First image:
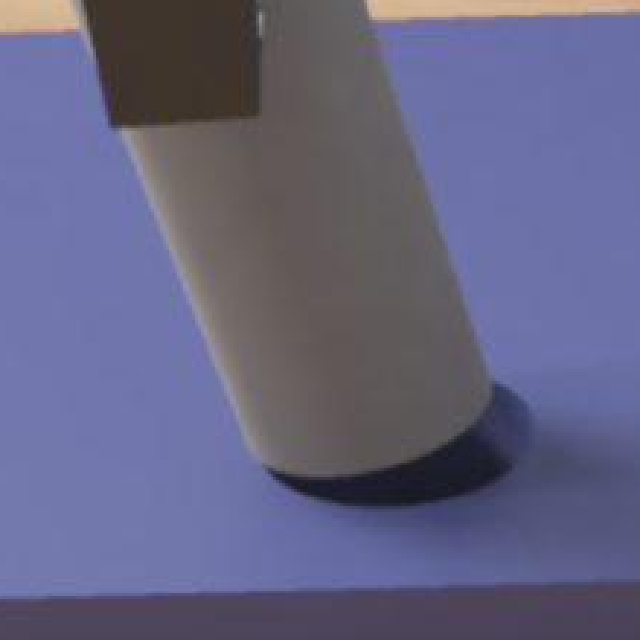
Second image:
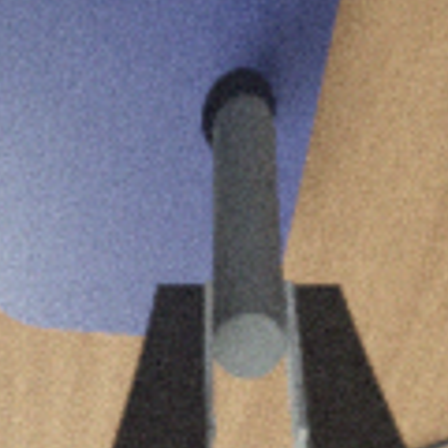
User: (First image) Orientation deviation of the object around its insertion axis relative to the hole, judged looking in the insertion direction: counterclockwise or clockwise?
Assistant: counterclockwise
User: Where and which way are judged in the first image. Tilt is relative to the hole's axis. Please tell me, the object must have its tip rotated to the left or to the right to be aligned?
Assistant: To the left.
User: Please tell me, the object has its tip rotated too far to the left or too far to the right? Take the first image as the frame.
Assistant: Too far to the right.
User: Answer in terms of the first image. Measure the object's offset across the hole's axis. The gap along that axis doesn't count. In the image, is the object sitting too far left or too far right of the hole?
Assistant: Left
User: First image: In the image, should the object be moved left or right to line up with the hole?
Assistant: Right
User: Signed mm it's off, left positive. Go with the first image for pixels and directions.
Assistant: 1.4 mm
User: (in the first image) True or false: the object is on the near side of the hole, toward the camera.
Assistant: True
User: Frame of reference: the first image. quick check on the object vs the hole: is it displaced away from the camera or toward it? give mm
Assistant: toward the camera, 0.7 mm
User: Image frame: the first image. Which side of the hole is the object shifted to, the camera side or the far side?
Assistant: The camera side, 0.7 mm.
